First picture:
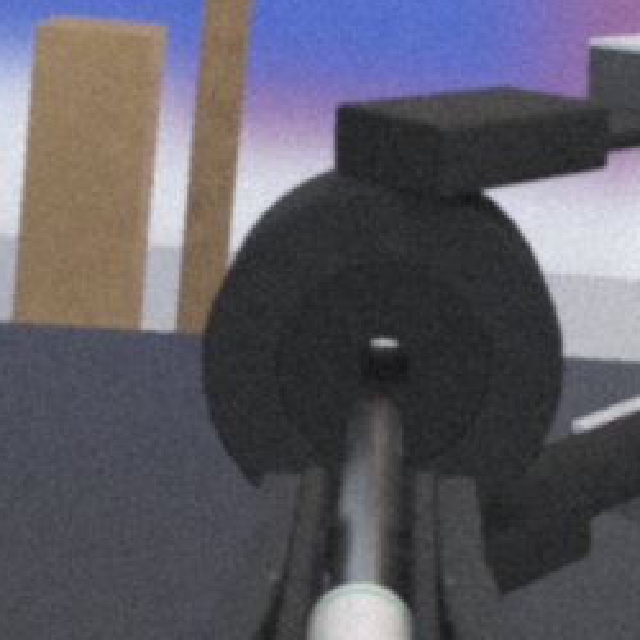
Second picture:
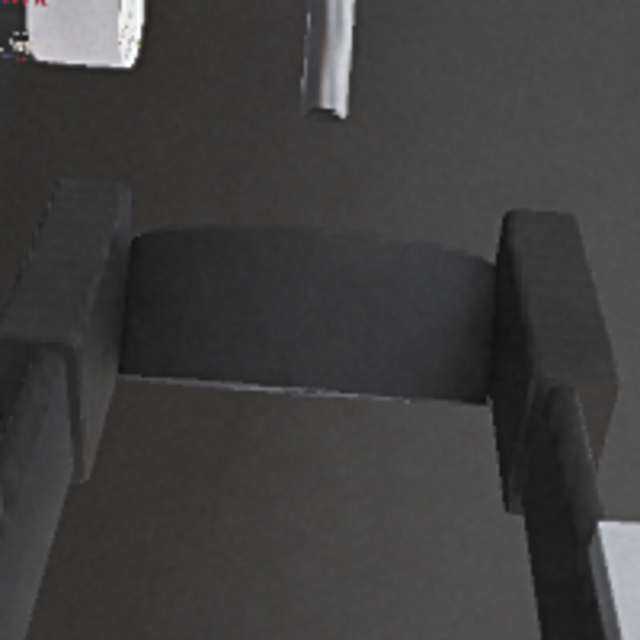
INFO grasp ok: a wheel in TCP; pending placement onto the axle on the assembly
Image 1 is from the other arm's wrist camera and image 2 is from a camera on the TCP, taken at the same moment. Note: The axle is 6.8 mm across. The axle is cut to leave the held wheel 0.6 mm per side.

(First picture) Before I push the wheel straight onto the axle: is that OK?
Yes. It's lined up and straight, so guide it straight on.
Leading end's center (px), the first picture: [382, 366]
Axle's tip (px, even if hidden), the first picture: [375, 422]
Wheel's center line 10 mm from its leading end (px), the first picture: [384, 343]
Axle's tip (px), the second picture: [323, 117]
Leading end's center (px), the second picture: [313, 254]
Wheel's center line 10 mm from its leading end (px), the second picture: [307, 323]
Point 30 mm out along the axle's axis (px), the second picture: [308, 320]
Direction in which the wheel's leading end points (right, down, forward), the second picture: [0.08, -0.99, 0.11]
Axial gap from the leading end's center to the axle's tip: 20.4 mm
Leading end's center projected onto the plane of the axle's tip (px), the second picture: [323, 116]
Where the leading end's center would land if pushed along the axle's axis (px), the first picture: [379, 422]
